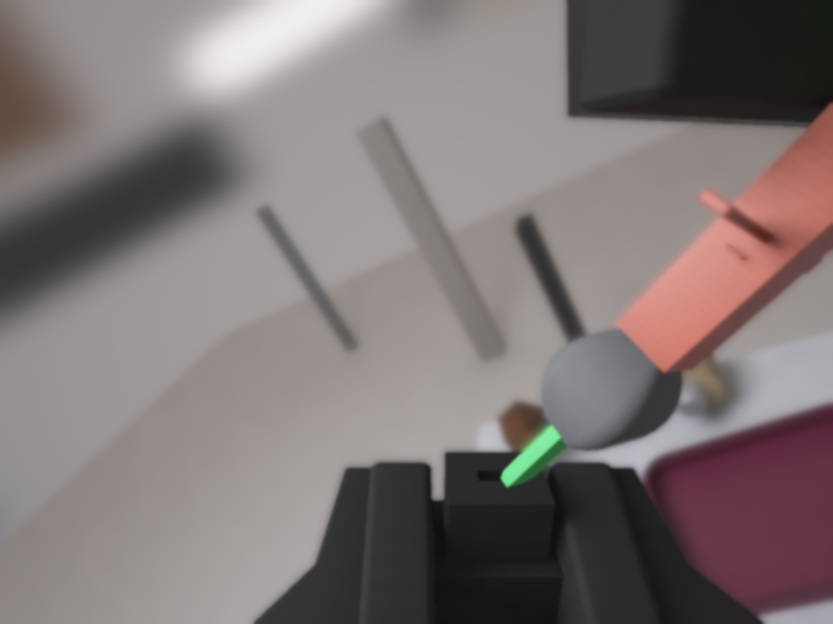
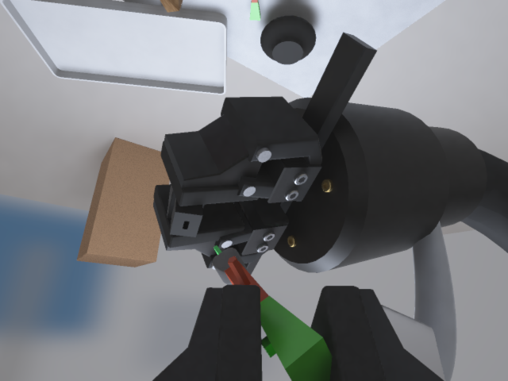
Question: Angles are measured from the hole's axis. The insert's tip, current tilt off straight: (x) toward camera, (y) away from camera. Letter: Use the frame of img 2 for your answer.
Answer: y
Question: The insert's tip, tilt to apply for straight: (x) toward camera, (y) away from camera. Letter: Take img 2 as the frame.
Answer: x
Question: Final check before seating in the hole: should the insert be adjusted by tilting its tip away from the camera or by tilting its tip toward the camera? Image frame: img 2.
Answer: It should be adjusted by tilting its tip 29.1° toward the camera.
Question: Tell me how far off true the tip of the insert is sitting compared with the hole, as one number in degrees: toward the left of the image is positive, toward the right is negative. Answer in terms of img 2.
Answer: 15.2°
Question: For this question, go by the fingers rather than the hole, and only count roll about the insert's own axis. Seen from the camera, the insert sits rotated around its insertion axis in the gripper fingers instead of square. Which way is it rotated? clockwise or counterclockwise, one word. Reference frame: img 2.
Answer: counterclockwise
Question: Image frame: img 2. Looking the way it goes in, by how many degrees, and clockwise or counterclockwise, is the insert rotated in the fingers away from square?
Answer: It's rotated 27.1° counterclockwise away from square.
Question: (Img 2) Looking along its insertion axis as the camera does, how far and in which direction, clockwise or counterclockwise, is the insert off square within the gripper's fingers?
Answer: It's 27.1° counterclockwise off square in the fingers.
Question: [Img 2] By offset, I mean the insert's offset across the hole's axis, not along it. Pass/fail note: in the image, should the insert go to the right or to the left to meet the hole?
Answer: To the left
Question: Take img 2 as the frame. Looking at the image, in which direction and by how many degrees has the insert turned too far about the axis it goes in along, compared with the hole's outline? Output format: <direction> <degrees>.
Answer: counterclockwise 36.4
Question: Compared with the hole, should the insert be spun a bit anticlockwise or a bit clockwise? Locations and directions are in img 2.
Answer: clockwise
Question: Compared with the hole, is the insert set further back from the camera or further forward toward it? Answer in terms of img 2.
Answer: Further back
